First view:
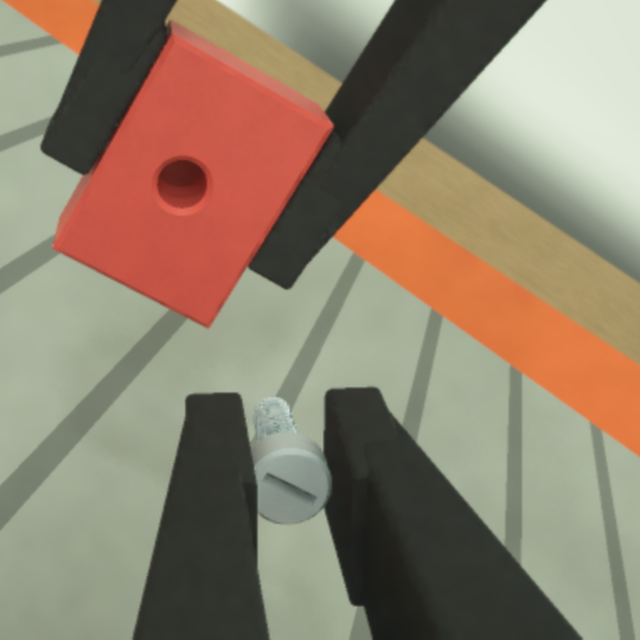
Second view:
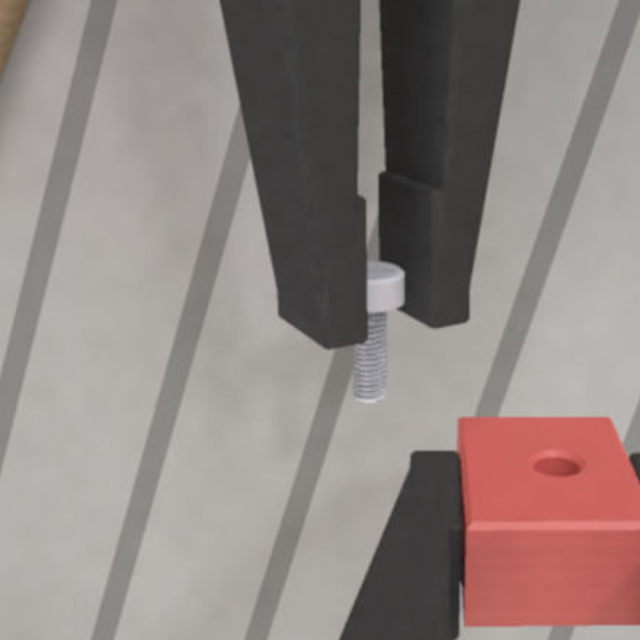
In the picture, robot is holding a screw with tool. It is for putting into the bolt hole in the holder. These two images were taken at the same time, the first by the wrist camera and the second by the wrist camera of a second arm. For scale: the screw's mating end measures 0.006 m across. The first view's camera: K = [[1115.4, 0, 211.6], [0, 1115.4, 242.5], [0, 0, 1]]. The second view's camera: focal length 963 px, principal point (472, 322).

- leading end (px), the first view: (271, 413)
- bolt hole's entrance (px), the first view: (182, 185)
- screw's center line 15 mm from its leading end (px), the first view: (283, 461)
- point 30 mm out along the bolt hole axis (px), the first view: (190, 256)
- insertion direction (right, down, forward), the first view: [-0.06, -0.32, 0.95]
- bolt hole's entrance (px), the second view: (557, 462)
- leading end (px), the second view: (369, 395)
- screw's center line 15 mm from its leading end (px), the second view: (369, 313)
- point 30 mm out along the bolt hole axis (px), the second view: (568, 270)
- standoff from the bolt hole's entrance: 0.4 mm
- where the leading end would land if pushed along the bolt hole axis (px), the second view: (369, 397)
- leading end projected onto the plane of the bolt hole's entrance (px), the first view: (271, 412)

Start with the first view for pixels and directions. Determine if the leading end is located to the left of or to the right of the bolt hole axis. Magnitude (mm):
6.7 mm right

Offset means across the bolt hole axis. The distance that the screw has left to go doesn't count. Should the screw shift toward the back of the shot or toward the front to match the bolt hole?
Toward the front

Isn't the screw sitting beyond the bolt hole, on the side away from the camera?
Yes
